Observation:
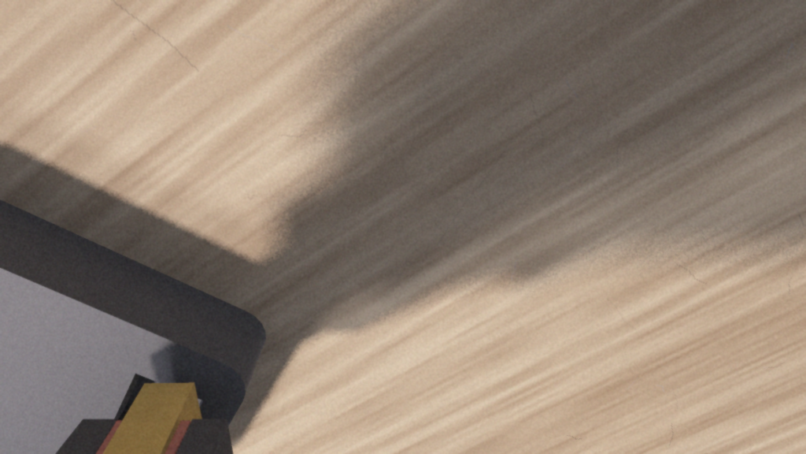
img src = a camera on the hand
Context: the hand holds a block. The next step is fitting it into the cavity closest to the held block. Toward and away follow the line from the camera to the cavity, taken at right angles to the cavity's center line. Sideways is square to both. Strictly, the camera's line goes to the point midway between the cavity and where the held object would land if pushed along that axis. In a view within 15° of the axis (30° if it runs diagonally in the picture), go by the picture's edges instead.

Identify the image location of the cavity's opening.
[152, 422]
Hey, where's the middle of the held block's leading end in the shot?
[178, 413]
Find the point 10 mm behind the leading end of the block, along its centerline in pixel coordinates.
[161, 448]
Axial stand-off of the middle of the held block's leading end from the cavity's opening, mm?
3 mm
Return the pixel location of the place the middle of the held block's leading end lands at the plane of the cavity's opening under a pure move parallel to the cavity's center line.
[183, 402]
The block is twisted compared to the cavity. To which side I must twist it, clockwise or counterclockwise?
Clockwise
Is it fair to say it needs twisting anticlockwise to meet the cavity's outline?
No
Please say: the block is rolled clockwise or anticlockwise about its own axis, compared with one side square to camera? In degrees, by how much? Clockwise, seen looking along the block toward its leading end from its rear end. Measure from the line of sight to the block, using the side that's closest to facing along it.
anticlockwise, 28 deg
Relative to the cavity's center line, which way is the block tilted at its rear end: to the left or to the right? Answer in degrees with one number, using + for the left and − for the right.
-1
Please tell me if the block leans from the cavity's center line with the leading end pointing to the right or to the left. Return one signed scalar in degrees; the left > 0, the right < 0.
1
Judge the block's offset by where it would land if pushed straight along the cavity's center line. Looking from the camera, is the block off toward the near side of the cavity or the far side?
Near side
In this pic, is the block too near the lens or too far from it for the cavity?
Too near
